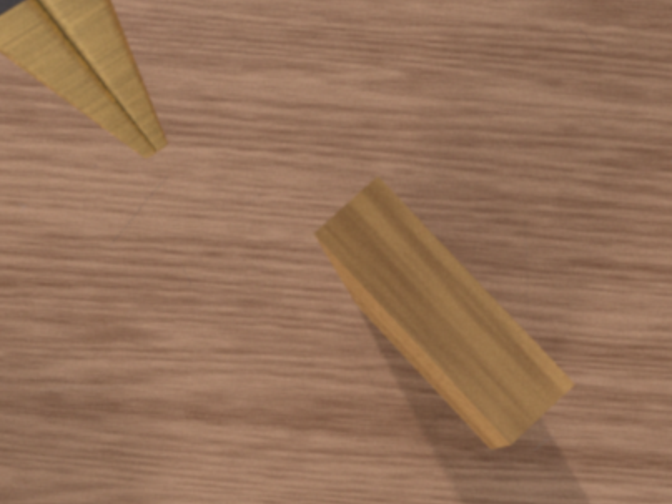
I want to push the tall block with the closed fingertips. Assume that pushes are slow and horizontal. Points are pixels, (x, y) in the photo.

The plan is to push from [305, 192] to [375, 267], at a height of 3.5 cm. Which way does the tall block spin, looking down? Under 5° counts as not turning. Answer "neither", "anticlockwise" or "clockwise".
neither
